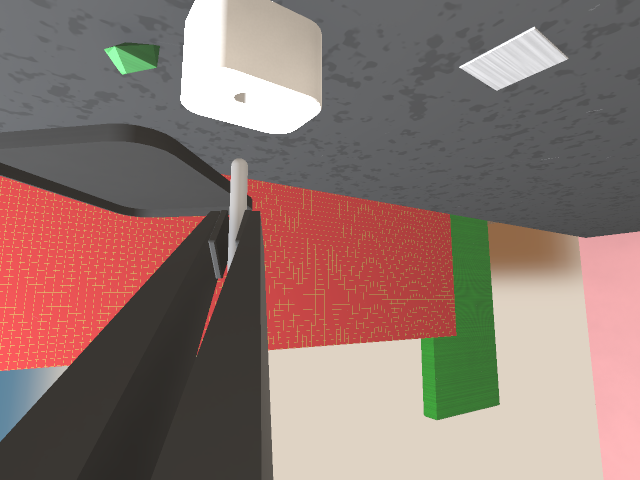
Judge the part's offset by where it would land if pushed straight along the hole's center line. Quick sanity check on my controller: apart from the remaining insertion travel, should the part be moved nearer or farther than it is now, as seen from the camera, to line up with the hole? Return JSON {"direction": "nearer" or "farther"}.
{"direction": "farther"}

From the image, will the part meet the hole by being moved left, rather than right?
No
